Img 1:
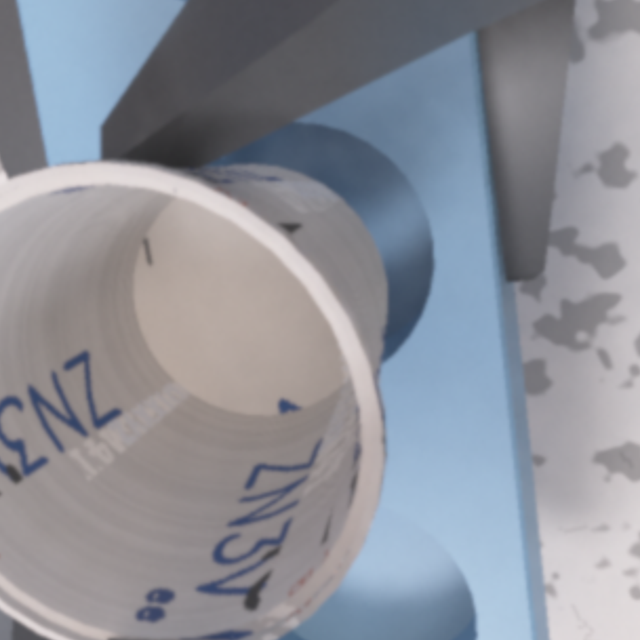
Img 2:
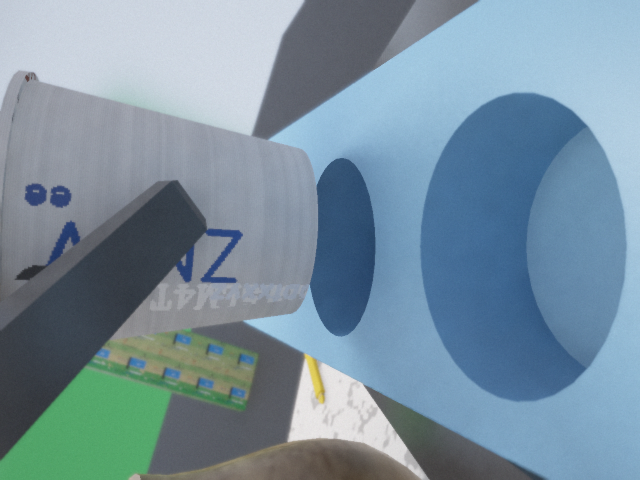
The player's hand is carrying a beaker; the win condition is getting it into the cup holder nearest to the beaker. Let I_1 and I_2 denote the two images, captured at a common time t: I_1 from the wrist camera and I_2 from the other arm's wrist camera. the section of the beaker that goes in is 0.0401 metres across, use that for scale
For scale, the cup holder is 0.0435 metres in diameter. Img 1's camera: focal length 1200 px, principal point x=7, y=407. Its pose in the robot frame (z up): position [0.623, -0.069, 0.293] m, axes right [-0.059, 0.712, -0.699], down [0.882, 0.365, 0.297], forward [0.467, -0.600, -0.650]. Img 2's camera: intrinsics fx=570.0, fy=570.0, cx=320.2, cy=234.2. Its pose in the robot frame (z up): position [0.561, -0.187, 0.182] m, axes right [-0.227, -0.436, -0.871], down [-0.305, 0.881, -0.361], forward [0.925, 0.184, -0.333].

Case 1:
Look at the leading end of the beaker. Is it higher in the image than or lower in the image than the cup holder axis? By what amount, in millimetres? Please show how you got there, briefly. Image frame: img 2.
Leading end at x=291, y=230, cup holder at x=336, y=246
Gap along the axis ≈ 10.7 mm
Pushed straight in, it lands at x=332, y=231
Its miss has a component of 15.3 px toward the top of the picture
Scale that way ≈ 4.03 px/mm
Offset = 15.3 / 4.03 = 3.8 mm
Answer: 3.8 mm higher

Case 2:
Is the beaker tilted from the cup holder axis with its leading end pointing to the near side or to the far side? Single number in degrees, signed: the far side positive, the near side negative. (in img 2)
-2

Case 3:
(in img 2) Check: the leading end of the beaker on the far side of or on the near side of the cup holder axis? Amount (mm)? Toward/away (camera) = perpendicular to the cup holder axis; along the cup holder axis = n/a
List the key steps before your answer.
Img 2: leading end at x=291, y=230, cup holder at x=336, y=246
Img 1: leading end at x=252, y=296, cup holder at x=289, y=262
Let g be the gap along the axis, d the offset away from img 2's camera, and s the offset downward in img 2
s ≈ -3.8 mm
In img 2 it looks 10.9 mm out along the axis: 0.92 g + 0.38 d + 0.01 s = 10.9
In img 1 it looks 0.0 mm across the axis (down is positive): 0.8 d + 0.59 s = 0.0
Solving: g = 10.7 mm, d = 2.8 mm
Answer: 2.8 mm to the far side

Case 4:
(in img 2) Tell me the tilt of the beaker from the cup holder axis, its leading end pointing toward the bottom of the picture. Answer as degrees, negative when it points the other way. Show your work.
Leading end at x=291, y=230
50 mm back along its center line: x=68, y=218
If it were straight, that would be at x=67, y=226
The difference has a component of 8.1 px toward the top of the picture
At about 4.68 px/mm, that's 8.1 / 4.68 = 1.7 mm
Its tail end leans asin(1.7 / 50) = 2° that way, so its leading end points toward the bottom of the picture
Answer: 2

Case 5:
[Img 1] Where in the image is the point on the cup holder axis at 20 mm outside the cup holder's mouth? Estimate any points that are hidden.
x=260, y=289

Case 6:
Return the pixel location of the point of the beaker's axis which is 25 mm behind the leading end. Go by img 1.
x=202, y=342

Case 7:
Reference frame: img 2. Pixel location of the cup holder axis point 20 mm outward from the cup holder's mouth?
x=256, y=246

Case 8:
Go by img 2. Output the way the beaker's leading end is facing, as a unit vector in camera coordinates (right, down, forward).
[0.94, 0.05, 0.33]

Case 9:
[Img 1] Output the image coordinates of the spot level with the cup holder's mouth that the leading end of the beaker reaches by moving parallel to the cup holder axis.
x=268, y=281

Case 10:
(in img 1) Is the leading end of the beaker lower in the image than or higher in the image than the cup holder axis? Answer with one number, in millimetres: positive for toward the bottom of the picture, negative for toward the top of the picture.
3.4

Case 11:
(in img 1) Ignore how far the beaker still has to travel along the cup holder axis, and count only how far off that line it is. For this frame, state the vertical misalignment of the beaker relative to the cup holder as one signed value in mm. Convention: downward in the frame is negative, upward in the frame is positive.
-3.4 mm
